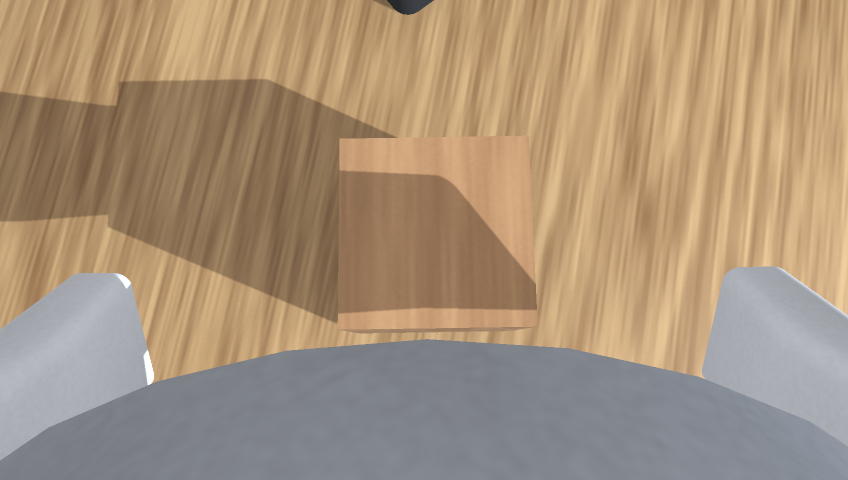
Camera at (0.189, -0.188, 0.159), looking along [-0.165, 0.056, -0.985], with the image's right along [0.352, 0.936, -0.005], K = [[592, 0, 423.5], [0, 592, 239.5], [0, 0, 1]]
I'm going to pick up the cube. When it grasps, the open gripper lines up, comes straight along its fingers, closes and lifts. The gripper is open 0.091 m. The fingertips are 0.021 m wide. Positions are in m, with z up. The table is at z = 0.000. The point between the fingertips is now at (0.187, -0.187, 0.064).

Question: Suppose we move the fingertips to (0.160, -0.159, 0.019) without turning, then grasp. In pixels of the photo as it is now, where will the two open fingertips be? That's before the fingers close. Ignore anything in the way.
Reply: (310, 190) and (684, 186)

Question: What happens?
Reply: It's held firmly, and lifts cleanly.
